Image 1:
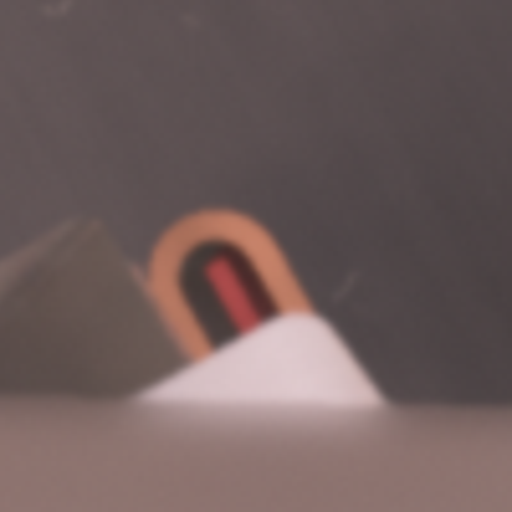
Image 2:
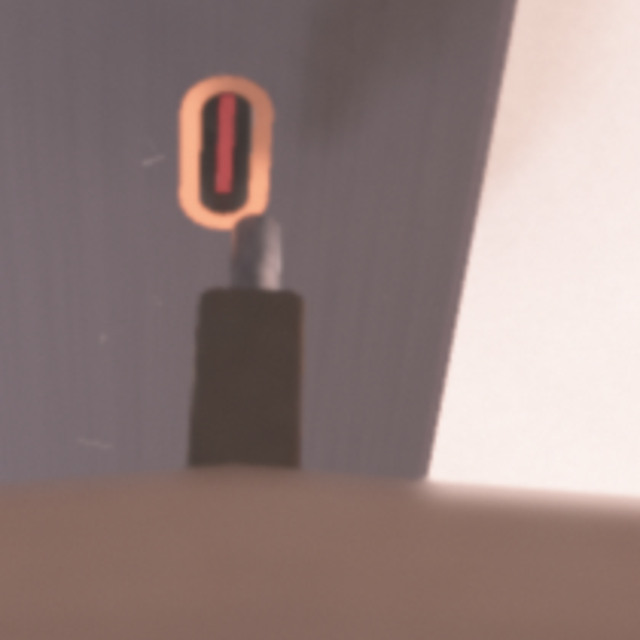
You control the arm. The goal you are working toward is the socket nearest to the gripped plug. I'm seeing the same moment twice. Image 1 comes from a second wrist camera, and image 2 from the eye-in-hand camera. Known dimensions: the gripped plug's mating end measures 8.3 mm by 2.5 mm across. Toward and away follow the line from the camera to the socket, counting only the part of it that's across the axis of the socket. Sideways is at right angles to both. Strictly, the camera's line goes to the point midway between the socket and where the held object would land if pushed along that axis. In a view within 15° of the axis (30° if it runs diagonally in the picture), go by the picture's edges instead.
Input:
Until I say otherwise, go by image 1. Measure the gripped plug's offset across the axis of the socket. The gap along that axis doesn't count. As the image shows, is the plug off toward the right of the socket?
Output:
No
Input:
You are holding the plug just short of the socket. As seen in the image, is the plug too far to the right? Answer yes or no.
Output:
No
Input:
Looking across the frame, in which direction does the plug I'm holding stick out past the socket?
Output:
To the left.
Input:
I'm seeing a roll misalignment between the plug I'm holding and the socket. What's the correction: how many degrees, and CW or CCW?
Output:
2.1° CW
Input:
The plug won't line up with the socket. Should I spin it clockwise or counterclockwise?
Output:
Spin it 2.1° clockwise.
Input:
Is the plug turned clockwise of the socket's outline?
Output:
No.
